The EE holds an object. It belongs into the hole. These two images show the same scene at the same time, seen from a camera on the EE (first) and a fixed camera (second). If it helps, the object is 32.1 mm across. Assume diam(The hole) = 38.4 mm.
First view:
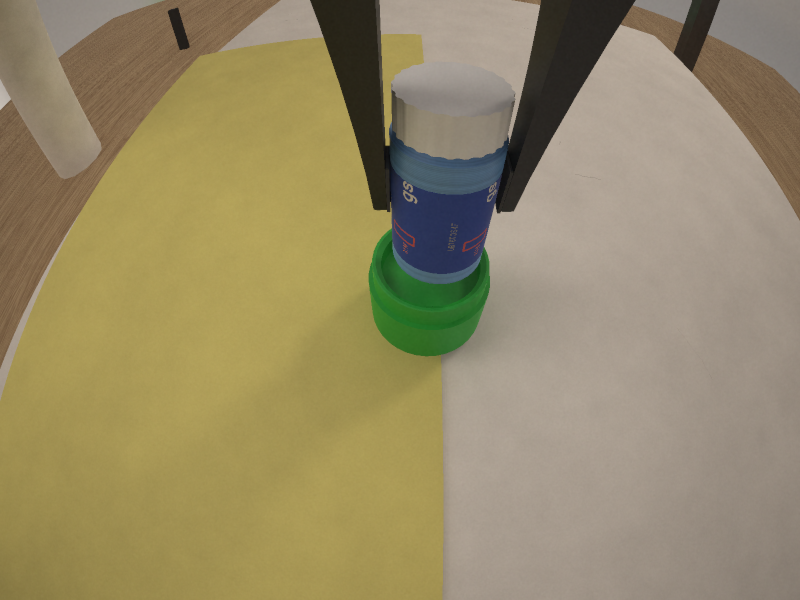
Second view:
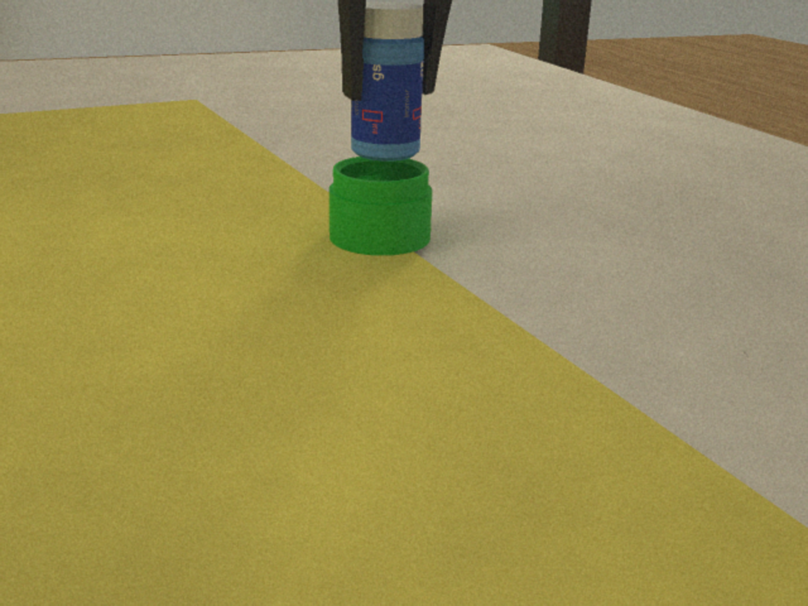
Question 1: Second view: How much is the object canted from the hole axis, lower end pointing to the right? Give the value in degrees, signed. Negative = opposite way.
0
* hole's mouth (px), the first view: [431, 259]
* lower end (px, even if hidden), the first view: [436, 250]
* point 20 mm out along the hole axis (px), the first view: [434, 224]
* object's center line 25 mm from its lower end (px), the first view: [442, 200]
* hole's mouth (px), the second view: [381, 167]
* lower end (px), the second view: [385, 152]
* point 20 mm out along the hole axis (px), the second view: [381, 125]
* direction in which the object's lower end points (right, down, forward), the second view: [-0.03, 0.91, 0.42]
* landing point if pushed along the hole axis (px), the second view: [385, 168]
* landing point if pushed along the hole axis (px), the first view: [435, 262]

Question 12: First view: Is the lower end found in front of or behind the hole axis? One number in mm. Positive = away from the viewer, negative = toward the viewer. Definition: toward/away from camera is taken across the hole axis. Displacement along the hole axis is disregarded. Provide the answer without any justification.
-1.1
